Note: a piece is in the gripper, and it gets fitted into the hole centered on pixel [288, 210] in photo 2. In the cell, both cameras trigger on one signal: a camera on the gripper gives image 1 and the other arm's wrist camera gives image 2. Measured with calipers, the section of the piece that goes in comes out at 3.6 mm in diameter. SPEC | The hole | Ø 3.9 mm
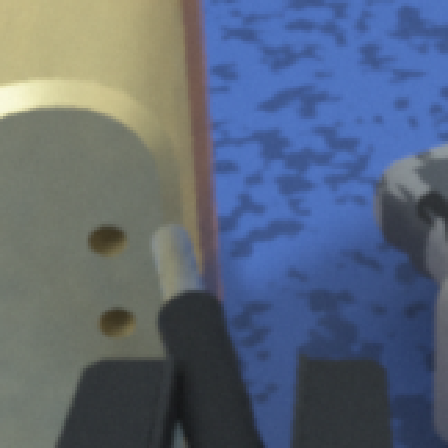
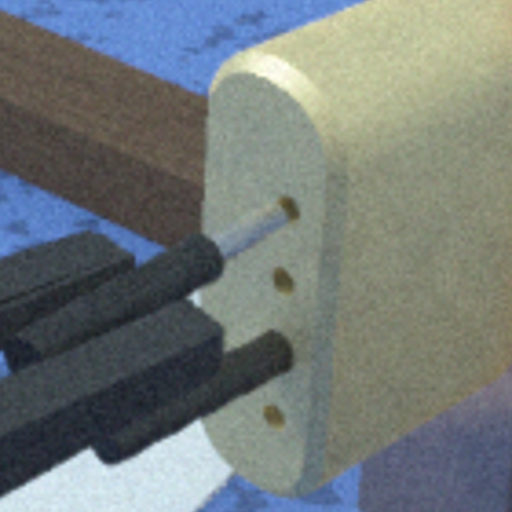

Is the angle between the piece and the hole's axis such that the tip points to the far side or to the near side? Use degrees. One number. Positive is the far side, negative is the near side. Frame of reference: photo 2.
9
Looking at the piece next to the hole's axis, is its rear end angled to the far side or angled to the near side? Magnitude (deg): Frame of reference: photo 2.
9° to the near side
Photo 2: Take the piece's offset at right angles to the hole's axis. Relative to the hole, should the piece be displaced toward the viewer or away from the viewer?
Away from the viewer
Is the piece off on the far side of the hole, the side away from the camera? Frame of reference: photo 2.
No
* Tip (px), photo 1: [170, 240]
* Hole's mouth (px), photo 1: [108, 241]
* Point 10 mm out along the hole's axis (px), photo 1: [102, 302]
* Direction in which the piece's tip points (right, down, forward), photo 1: [-0.26, -0.38, 0.89]
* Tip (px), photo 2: [274, 216]
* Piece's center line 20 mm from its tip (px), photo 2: [164, 280]
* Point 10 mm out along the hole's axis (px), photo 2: [227, 239]
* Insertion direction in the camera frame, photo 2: [0.68, -0.35, 0.64]
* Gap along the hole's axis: 9.5 mm
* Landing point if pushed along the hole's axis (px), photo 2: [332, 188]
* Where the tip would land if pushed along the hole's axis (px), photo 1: [171, 184]
